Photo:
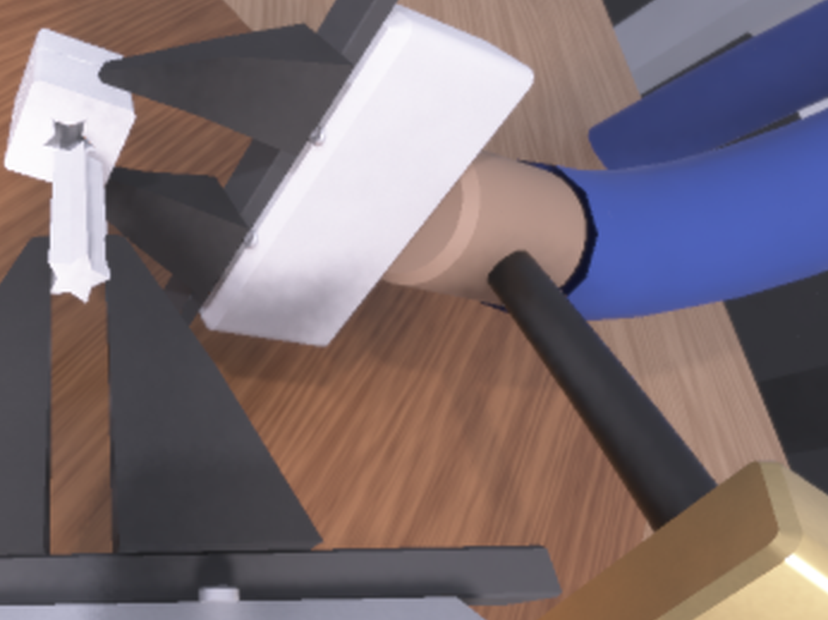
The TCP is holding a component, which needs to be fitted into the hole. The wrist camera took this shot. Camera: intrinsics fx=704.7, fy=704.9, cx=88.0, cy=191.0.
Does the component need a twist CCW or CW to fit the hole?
It needs a 19° twist CW.
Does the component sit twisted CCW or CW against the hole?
It sits twisted 19° CCW.
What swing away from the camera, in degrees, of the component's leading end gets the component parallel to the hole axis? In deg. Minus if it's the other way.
0
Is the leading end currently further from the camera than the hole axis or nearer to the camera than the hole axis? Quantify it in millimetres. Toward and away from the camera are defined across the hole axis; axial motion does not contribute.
Further, 0.5 mm
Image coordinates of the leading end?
[75, 162]
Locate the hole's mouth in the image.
[68, 140]
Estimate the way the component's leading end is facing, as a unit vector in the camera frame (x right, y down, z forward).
[-0.02, -0.53, 0.85]
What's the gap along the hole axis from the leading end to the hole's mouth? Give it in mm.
9.3 mm
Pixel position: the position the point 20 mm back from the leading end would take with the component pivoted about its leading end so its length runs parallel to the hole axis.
[75, 214]
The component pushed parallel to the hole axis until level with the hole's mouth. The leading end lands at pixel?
[75, 142]
